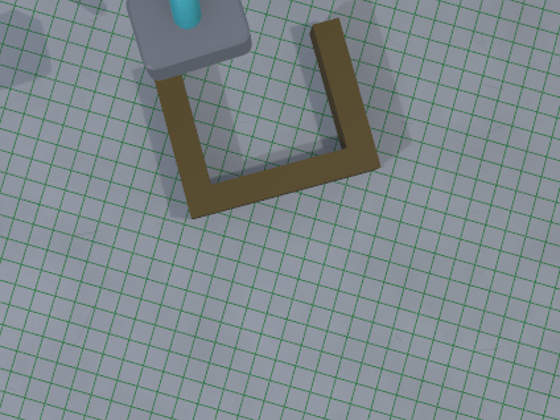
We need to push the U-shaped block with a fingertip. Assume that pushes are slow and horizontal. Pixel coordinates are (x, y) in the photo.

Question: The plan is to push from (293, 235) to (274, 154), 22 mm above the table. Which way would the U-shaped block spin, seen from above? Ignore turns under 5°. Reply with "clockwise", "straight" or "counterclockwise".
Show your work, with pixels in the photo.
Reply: In the photo, it goes mostly up.
The center of mass is at (270, 138).
The push's line passes through the center of mass.
Pushing up, through the center of mass, slides it with almost no turn.
Answer: straight
